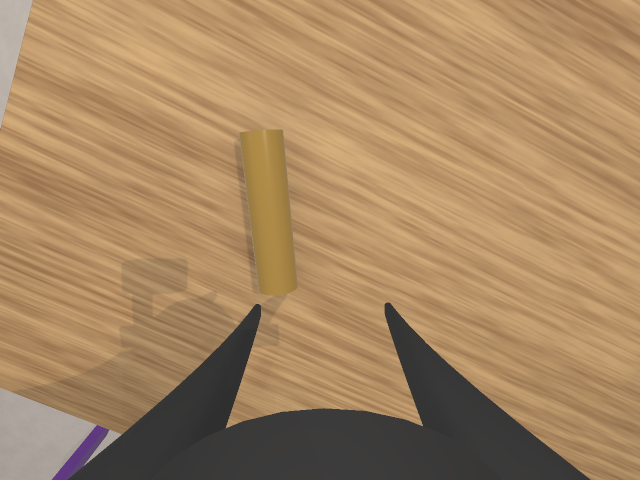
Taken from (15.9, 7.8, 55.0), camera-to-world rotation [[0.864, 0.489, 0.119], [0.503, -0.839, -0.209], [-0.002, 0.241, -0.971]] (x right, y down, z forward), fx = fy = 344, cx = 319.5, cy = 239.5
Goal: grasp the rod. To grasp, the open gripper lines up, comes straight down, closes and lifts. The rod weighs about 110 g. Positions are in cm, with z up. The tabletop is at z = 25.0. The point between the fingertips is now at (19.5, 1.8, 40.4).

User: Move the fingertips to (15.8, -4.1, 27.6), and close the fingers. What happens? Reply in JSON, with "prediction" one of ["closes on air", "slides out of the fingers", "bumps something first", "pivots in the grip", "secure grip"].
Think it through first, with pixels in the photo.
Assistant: Open fingertips: (215, 278) and (282, 278)
Their height above the table: 2.6 cm
Way in: a finger hits the rod at (281, 283).
Answer: {"prediction": "bumps something first"}
